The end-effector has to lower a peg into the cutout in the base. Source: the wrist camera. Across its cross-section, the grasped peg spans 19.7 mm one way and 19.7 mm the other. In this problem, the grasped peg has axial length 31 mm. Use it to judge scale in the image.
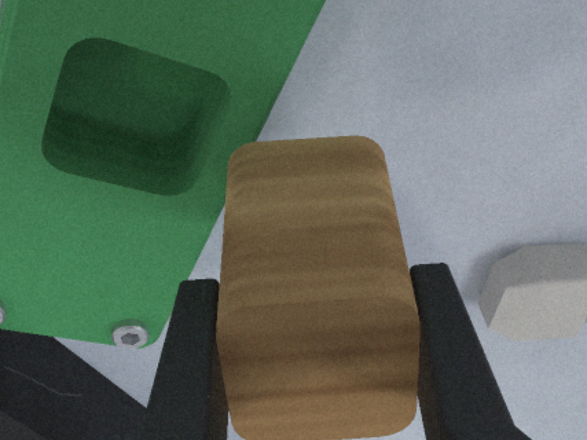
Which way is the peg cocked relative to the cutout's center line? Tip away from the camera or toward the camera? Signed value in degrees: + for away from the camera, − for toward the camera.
10
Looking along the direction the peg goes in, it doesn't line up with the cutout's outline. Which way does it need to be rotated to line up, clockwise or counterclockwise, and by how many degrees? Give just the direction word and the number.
clockwise 28
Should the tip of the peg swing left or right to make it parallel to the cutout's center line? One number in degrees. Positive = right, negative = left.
-7
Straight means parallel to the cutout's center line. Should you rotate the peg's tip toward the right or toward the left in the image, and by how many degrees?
Toward the left, 7°
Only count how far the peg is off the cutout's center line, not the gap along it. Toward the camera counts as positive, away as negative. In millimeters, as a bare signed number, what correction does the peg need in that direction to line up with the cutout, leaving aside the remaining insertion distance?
9
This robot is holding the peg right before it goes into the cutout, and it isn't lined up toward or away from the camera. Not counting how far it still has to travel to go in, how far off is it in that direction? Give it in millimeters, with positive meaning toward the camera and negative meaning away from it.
-9 mm
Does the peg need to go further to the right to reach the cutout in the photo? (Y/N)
N
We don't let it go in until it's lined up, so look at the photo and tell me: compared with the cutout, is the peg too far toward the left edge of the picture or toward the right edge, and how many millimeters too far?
Toward the right edge, 20 mm
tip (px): (309, 207)
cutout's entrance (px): (136, 124)
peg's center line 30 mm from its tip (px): (320, 367)
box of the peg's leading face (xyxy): [223, 133, 385, 273]
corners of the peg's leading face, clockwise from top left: (223, 143), (385, 133), (385, 263), (242, 273)
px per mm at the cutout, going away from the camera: 6.8
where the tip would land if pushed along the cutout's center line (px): (298, 162)
